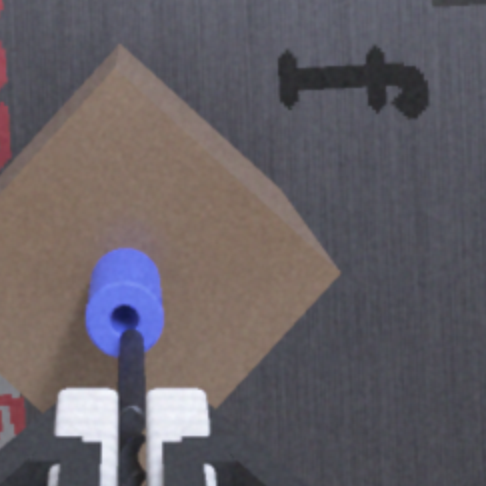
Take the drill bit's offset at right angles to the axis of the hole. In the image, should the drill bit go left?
Yes
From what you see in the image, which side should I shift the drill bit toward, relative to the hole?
The left
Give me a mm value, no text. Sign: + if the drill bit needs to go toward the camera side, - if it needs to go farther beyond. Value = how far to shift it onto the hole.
2.5
